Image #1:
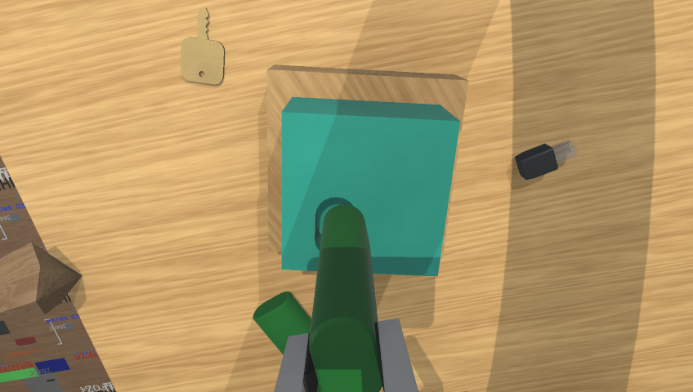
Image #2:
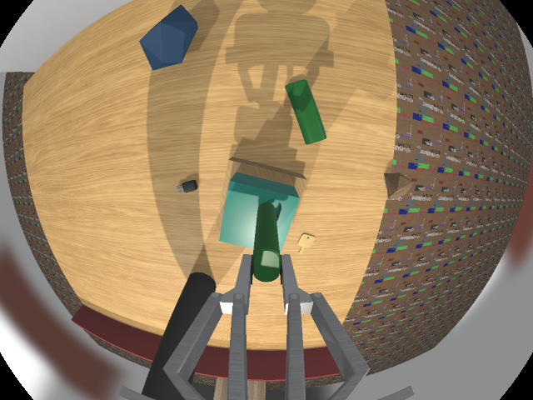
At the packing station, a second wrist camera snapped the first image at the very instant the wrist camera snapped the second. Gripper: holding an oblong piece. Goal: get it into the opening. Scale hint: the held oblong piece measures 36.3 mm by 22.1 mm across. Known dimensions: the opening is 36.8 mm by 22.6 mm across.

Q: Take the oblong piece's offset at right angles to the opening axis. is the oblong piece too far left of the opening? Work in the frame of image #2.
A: yes
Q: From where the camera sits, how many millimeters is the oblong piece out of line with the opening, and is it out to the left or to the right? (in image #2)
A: 6.3 mm, to the left
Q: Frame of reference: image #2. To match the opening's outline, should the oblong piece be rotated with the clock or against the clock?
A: with
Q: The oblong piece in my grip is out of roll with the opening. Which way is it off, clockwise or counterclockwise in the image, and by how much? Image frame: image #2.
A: Counterclockwise, by 14°.
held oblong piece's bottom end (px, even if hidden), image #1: x=346, y=234
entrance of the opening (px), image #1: x=335, y=228
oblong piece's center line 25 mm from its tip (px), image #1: x=346, y=257
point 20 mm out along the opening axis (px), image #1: x=334, y=244
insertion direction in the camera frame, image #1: [-0.01, -0.36, 0.93]
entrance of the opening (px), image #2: x=271, y=212
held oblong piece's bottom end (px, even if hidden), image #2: x=266, y=215
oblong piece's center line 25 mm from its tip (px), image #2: x=266, y=224
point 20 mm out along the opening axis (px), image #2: x=271, y=219
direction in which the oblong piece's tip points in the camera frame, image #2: [0.00, -0.36, 0.93]
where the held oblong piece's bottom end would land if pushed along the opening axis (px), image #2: x=266, y=211
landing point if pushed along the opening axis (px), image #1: x=346, y=226
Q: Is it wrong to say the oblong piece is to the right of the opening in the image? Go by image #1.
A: No
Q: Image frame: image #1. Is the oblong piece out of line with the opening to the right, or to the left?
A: right
